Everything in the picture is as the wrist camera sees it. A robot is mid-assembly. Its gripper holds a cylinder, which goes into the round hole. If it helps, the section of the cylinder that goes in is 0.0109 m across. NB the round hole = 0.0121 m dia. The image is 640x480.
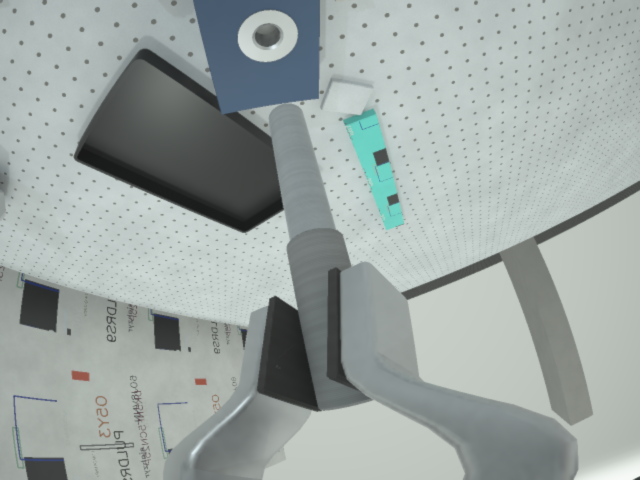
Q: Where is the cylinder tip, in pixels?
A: (286, 117)

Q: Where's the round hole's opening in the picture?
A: (267, 36)

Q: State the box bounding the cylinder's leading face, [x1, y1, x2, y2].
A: [268, 103, 303, 130]

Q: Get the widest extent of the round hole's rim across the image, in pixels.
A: 26 px

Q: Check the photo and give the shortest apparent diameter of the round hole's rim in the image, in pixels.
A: 22 px

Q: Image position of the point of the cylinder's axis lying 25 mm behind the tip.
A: (299, 176)

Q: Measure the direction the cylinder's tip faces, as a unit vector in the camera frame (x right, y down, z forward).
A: [-0.21, -0.87, 0.45]

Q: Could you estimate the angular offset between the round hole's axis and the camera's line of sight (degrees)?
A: 24°

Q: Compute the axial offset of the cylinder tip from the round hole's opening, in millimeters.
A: 63.9 mm

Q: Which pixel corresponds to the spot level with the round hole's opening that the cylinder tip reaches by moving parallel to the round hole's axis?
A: (267, 36)

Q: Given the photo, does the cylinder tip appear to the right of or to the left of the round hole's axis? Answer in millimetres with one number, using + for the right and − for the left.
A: 0.0
